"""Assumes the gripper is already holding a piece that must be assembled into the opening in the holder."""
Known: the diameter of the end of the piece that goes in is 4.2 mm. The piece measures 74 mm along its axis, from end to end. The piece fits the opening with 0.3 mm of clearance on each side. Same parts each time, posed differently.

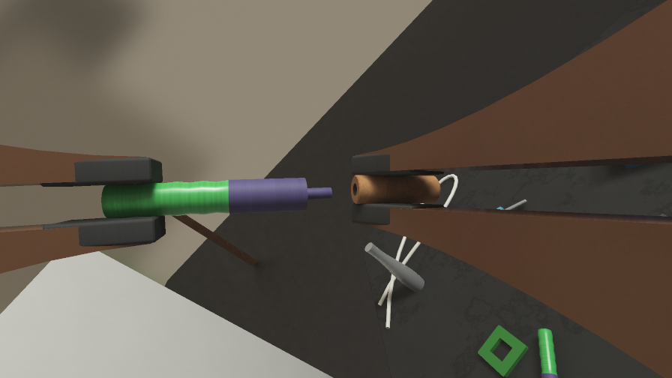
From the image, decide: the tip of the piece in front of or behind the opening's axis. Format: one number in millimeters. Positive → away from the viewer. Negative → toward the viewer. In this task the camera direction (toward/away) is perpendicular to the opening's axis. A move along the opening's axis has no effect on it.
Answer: 0.0
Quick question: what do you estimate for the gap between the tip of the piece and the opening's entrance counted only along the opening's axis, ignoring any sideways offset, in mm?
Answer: 9.4

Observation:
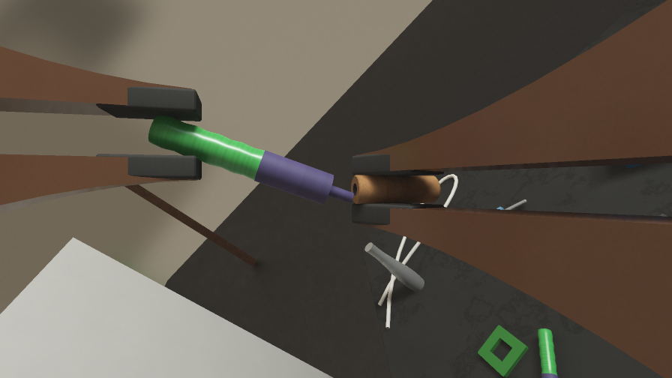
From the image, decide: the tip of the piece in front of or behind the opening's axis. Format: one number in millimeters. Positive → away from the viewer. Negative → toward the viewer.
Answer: 1.4
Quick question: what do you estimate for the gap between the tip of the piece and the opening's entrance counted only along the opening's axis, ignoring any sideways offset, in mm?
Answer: 0.8

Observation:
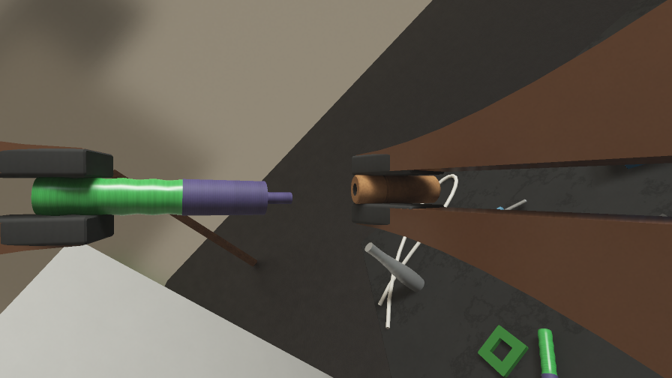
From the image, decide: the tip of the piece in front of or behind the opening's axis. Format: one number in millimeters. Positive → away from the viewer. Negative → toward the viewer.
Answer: 0.7
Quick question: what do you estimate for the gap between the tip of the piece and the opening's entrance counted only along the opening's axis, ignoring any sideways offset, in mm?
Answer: 24.3

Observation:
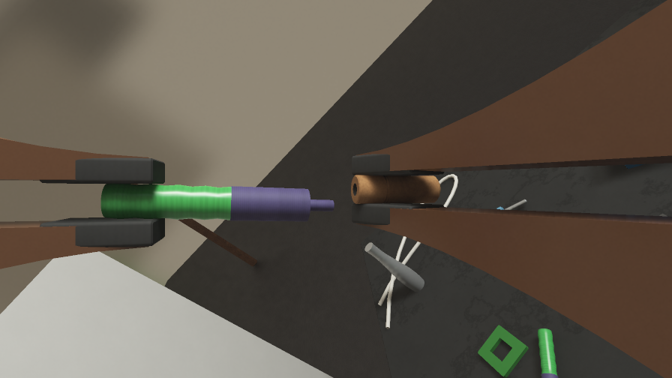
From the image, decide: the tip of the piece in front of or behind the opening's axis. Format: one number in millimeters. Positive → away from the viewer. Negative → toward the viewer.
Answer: -0.1
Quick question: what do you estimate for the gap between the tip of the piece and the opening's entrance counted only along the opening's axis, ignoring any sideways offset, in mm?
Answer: 8.8

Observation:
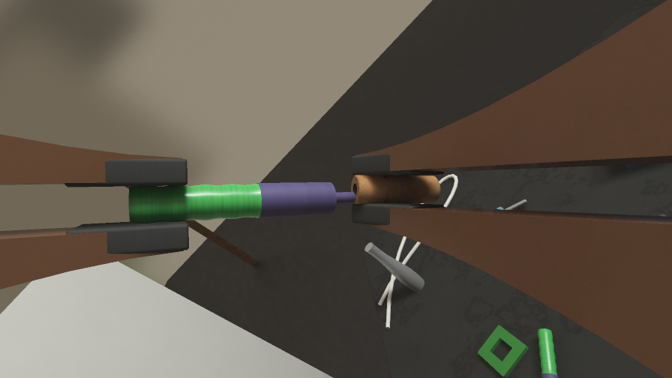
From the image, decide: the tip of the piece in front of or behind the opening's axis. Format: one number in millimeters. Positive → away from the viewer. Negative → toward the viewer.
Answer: 0.7
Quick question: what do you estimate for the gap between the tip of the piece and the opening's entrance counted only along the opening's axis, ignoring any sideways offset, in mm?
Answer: 0.5

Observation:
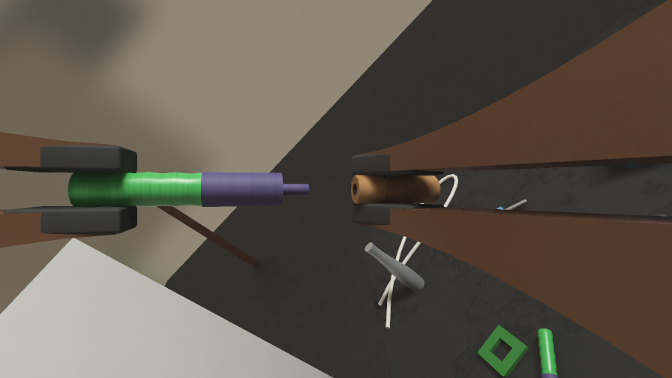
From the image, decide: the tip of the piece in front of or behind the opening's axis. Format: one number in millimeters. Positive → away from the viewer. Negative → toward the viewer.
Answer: 0.0
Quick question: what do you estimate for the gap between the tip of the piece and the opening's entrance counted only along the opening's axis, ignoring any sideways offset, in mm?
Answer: 18.1
